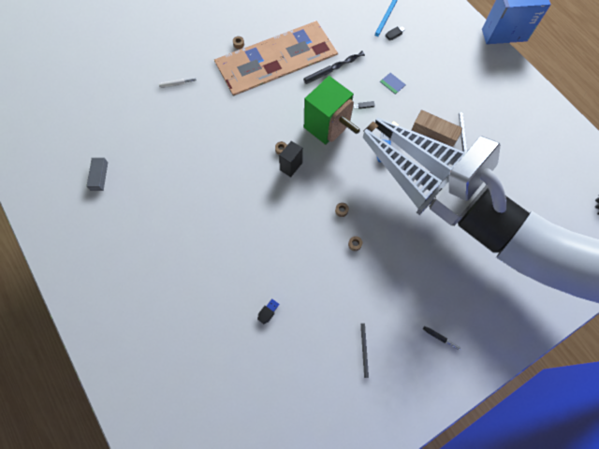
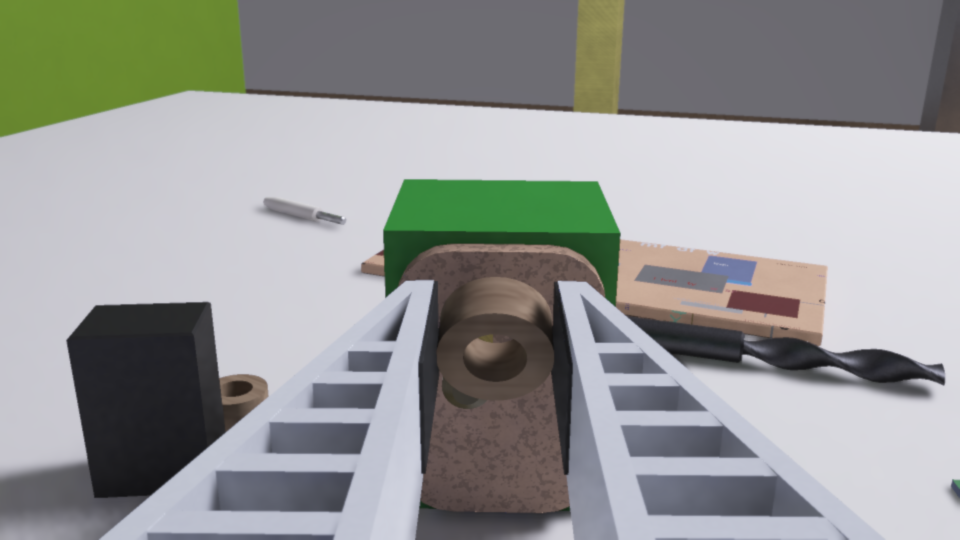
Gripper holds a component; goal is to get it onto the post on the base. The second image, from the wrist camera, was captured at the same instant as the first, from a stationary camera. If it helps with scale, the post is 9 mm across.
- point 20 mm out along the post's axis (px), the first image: (370, 141)
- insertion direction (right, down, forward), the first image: [-0.74, -0.63, 0.24]
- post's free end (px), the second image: (466, 392)
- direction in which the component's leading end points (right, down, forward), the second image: [0.03, -0.59, 0.80]
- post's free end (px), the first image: (358, 132)
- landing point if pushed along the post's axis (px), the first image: (363, 122)
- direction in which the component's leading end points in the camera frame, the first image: [-0.70, -0.71, -0.03]
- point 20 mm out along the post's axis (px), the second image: (462, 455)

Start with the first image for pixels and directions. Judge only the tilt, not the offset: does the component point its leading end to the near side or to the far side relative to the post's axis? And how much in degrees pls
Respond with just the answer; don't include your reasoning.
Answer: near side, 13.6°

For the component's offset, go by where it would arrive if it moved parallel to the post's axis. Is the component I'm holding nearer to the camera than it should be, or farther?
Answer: It's nearer than it should be.
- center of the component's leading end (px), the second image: (496, 320)
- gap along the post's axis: 8.2 mm

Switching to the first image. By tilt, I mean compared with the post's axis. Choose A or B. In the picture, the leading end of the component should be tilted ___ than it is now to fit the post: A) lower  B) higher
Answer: A

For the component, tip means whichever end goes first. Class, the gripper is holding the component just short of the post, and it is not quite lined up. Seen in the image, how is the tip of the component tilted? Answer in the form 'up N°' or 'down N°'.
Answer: up 8.6°
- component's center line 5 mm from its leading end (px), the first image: (370, 128)
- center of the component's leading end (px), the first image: (368, 126)
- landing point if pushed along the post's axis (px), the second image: (496, 300)
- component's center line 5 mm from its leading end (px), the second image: (495, 341)

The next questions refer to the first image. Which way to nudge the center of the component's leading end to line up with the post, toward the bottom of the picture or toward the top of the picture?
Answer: down

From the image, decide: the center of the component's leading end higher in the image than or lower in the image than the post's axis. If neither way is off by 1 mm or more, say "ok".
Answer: higher

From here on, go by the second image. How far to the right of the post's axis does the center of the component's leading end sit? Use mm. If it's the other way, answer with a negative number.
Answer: 4.4

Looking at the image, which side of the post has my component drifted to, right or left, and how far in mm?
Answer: Right, 4.4 mm
